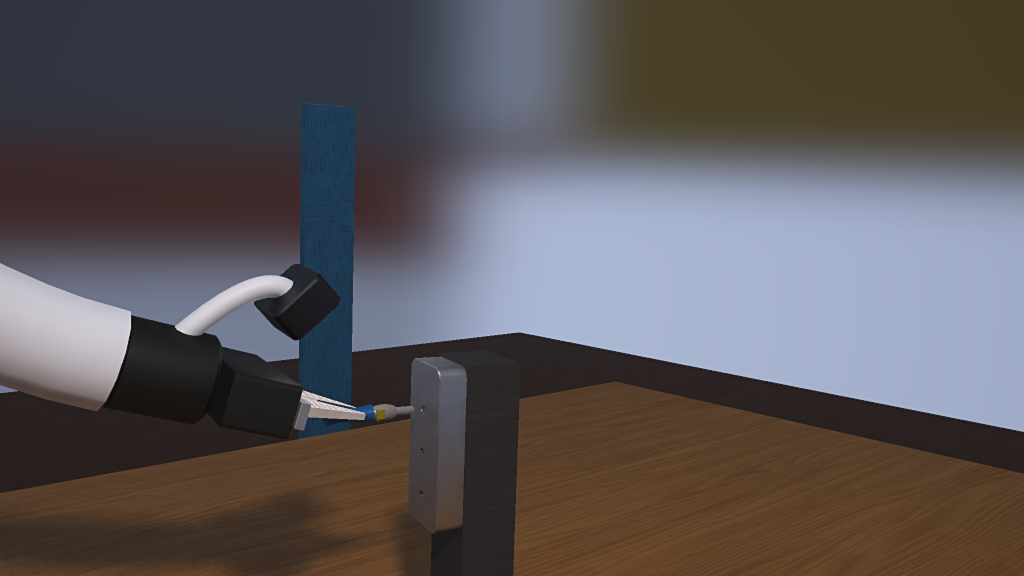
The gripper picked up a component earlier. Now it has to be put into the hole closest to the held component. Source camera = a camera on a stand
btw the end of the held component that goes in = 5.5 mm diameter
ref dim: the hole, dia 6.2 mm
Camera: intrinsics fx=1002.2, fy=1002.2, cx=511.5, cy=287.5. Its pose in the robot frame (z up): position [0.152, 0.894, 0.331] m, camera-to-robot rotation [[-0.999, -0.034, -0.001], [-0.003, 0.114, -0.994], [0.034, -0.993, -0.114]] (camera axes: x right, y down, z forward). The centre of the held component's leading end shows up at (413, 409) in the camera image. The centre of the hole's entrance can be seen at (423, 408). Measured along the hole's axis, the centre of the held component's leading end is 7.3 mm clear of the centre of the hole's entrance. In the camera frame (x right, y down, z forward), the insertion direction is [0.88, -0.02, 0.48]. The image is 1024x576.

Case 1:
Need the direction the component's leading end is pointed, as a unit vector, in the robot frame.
[-0.88, -0.48, 0.00]
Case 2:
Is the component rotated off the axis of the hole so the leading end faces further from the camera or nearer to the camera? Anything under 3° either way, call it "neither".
neither
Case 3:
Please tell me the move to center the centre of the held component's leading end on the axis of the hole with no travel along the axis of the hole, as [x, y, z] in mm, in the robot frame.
[0.0, 0.0, 0.2]
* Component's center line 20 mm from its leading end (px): (385, 412)
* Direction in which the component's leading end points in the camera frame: [0.88, -0.02, 0.48]
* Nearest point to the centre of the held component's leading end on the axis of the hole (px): (413, 409)
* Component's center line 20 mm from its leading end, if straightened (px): (385, 412)
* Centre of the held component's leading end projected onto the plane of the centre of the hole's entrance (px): (423, 408)
